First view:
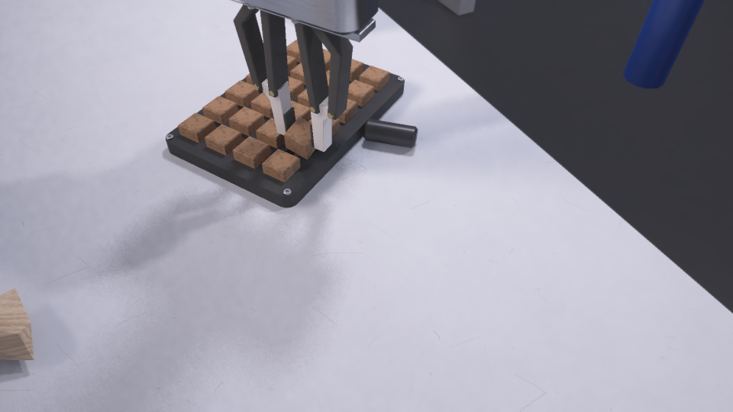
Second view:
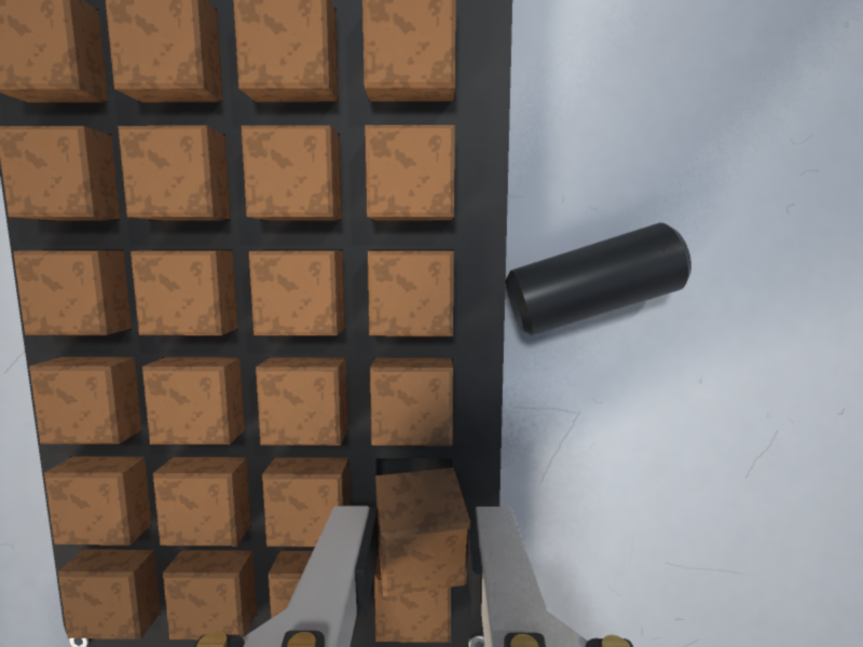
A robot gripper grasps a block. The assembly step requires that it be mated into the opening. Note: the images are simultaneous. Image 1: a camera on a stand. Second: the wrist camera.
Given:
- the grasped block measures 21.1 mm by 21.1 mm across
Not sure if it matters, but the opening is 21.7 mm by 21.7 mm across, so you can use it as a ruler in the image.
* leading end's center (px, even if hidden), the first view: [303, 145]
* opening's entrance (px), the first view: [303, 149]
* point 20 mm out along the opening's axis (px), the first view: [301, 130]
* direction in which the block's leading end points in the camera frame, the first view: [-0.06, 0.43, 0.90]
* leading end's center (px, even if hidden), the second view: [414, 499]
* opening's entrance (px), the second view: [414, 493]
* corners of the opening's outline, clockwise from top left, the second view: [375, 458], [452, 458], [451, 528], [377, 528]
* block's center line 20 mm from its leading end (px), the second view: [425, 560]
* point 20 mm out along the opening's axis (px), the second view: [410, 535]
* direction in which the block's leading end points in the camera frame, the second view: [-0.17, -0.40, 0.90]
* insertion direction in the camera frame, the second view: [0.01, -0.16, 0.99]
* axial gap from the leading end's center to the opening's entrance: 4.3 mm
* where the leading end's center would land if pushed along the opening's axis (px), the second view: [415, 491]
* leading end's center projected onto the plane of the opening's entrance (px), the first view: [304, 149]
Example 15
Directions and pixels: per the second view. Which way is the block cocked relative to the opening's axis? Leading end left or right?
left
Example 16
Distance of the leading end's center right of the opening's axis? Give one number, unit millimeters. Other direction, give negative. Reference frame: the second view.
0.2
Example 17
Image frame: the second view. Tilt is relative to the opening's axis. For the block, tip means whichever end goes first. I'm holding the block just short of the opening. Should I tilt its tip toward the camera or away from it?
Away from the camera.
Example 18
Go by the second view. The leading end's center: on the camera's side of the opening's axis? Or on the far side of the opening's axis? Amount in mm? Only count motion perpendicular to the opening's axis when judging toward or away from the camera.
camera's side, 0.8 mm
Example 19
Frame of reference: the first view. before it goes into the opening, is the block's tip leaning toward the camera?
no
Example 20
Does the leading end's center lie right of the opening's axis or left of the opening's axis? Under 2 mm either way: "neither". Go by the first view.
neither
